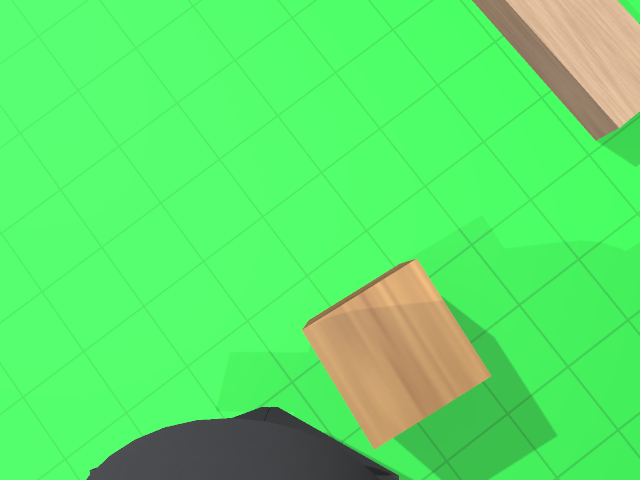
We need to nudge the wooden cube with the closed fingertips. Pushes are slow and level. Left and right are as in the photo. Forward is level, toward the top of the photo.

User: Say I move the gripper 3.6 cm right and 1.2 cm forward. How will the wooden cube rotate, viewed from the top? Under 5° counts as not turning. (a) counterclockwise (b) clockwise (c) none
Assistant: a
